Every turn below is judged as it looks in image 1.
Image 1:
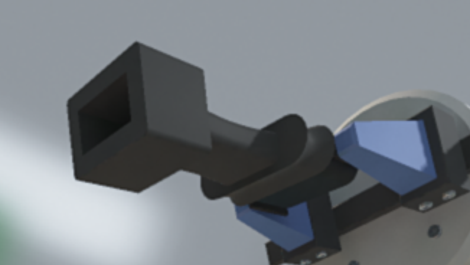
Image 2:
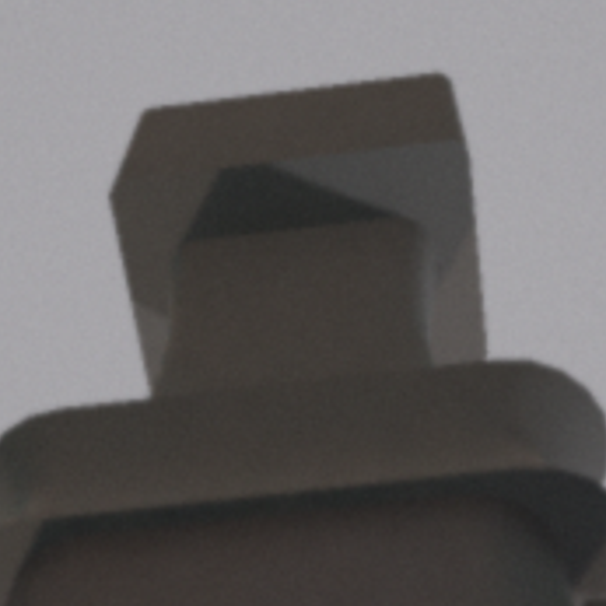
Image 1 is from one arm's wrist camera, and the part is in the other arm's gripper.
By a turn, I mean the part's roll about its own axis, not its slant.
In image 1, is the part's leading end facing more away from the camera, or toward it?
toward
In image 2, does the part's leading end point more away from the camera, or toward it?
away
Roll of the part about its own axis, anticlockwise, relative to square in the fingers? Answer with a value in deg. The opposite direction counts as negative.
-7
